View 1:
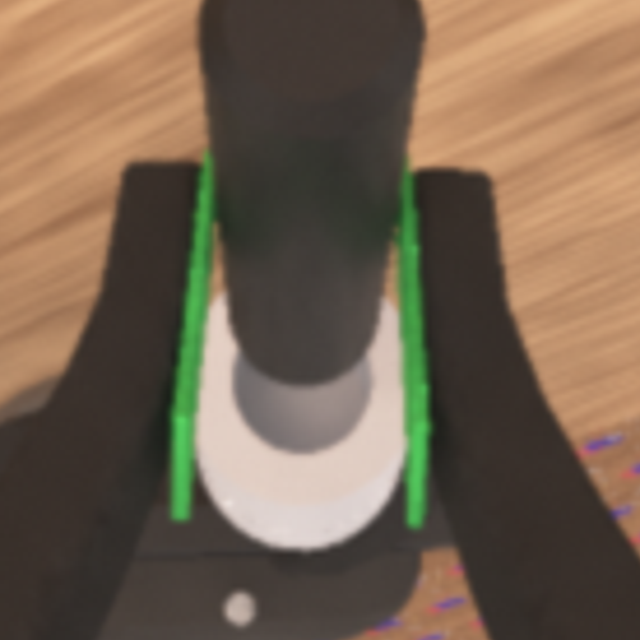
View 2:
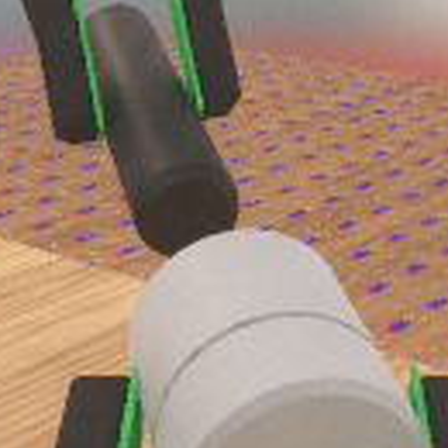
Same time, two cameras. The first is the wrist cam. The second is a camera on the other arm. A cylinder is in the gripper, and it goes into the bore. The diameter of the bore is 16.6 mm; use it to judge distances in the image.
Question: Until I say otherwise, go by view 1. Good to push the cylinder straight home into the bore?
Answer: Yes. It's lined up and straight, so guide it straight in.
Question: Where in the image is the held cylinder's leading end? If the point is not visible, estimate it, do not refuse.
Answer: [303, 311]
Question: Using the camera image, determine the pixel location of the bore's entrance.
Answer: [301, 378]
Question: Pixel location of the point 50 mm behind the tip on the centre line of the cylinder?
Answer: [308, 144]
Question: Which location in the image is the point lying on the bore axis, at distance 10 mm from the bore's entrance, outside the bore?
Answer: [302, 358]
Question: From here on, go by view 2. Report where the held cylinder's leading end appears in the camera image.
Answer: [189, 216]
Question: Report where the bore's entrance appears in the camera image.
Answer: [237, 328]
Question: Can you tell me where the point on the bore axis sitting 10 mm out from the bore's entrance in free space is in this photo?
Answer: [219, 287]
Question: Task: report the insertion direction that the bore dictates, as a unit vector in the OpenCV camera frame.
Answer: [0.26, 0.31, -0.91]
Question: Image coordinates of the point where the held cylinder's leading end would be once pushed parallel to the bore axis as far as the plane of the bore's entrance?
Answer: [237, 328]
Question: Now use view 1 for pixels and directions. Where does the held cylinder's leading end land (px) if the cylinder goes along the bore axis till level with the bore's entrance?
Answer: [301, 378]
